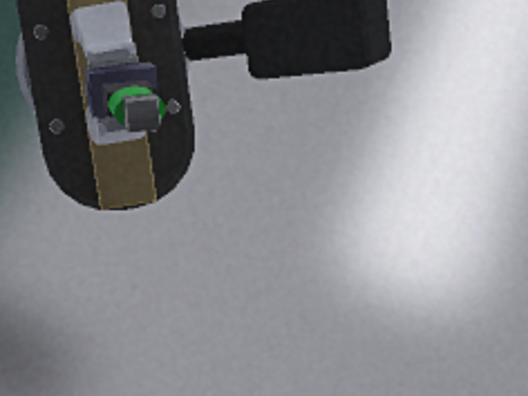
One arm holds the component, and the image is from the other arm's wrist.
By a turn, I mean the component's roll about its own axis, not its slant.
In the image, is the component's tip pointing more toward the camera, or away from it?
Toward
